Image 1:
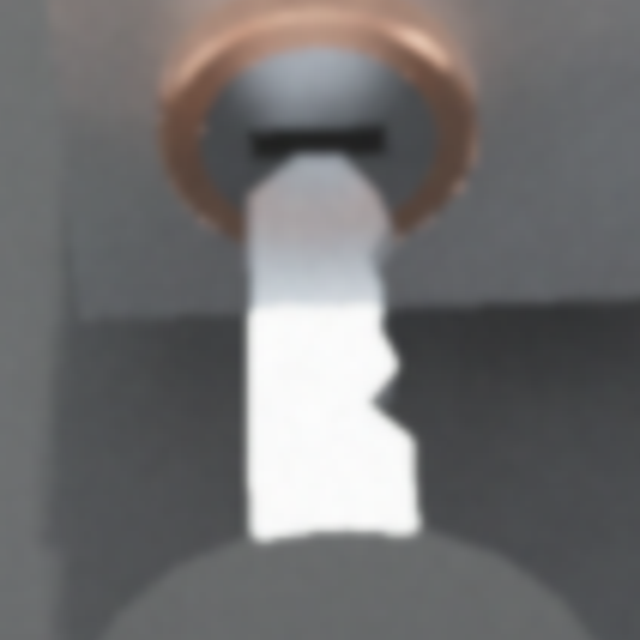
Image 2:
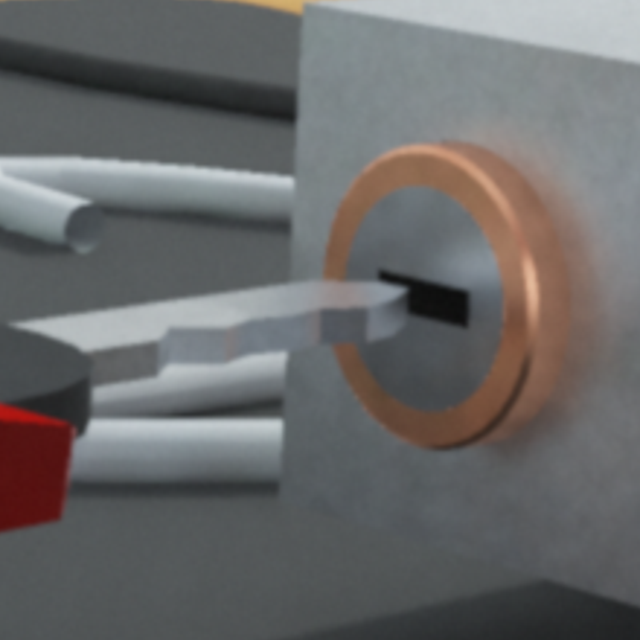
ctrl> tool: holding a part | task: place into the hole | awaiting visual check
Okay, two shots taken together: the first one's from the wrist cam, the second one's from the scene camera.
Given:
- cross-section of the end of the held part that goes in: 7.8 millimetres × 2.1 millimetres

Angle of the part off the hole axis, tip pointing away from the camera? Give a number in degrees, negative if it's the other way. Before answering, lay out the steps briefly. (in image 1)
Tip at x=319, y=171
30 mm back along its center line: x=337, y=582
If it were straight, that would be at x=334, y=582
The difference has a component of 0.0 px farther from the camera
At about 14.29 px/mm, that's 0.0 / 14.29 = 0.0 mm
Its back end leans asin(0.0 / 30) = 0° that way
Final answer: 0
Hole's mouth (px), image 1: x=318, y=141
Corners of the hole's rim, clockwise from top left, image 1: x=248, y=128, x=387, y=123, x=388, y=154, x=250, y=160
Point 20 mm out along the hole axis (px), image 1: x=327, y=394
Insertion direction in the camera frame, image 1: [-0.01, -0.51, 0.86]
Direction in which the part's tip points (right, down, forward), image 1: [-0.02, -0.51, 0.86]
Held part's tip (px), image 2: x=393, y=303
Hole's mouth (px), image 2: x=423, y=298
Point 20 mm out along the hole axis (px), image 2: x=173, y=336
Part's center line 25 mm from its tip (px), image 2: x=71, y=352
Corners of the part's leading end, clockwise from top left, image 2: x=380, y=282, x=408, y=289, x=406, y=324, x=379, y=317
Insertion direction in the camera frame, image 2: [0.65, -0.03, 0.76]
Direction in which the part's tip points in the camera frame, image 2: [0.65, -0.03, 0.76]
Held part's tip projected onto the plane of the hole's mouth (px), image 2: x=423, y=299
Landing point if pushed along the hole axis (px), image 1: x=318, y=141
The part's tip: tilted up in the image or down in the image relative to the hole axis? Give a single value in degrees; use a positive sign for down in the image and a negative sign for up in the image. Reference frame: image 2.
0
